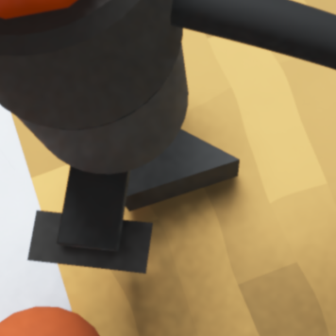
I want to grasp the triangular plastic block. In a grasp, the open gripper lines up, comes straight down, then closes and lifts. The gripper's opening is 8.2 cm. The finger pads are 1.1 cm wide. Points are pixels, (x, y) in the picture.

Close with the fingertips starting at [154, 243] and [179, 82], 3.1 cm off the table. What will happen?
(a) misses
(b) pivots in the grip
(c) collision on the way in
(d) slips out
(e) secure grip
e
